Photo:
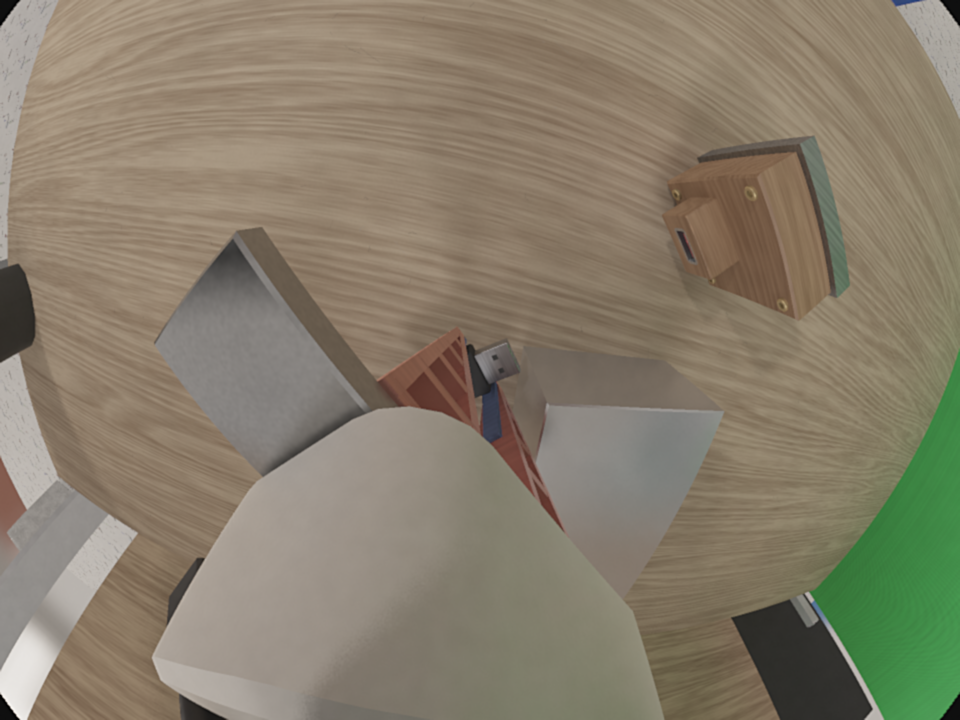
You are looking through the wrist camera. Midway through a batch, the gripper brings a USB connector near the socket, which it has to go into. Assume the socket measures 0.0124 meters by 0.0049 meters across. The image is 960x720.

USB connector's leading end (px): (513, 355)
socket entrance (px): (686, 246)
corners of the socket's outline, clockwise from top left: (676, 230), (683, 231), (696, 262), (688, 260)
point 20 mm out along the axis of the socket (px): (644, 273)
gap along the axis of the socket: 74 mm
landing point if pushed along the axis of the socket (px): (687, 246)
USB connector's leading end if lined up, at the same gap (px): (513, 354)
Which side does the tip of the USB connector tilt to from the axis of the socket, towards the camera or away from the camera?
towards
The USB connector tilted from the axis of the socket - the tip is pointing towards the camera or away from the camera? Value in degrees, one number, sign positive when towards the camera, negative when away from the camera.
+3
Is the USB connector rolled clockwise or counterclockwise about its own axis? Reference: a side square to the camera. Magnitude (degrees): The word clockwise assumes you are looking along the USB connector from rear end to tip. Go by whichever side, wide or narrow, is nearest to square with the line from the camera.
23° clockwise
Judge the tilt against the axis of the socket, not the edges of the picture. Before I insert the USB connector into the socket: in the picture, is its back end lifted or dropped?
Lifted
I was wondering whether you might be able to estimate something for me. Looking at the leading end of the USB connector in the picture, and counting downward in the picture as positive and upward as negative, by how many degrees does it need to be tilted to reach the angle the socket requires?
-10°
